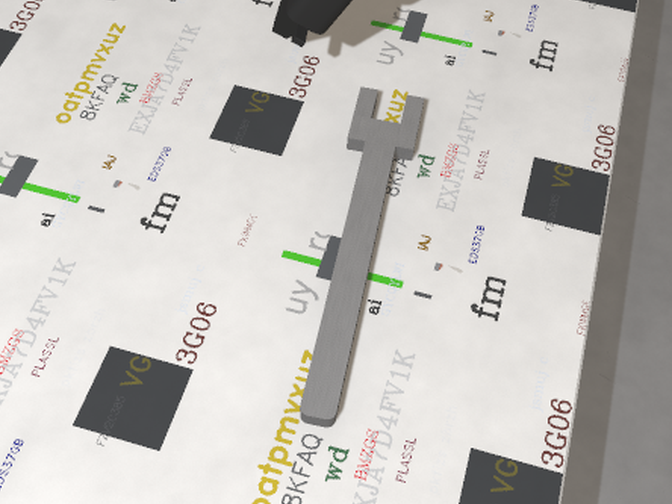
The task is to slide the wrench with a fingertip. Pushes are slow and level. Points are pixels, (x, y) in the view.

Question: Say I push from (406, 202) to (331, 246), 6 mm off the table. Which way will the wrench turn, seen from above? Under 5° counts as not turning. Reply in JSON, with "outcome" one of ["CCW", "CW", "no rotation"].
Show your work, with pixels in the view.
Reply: In the view, it goes mostly left.
The center of mass is at (361, 226).
The push's line passes through the center of mass.
Pushing left, through the center of mass, slides it with almost no turn.
Answer: {"outcome": "no rotation"}
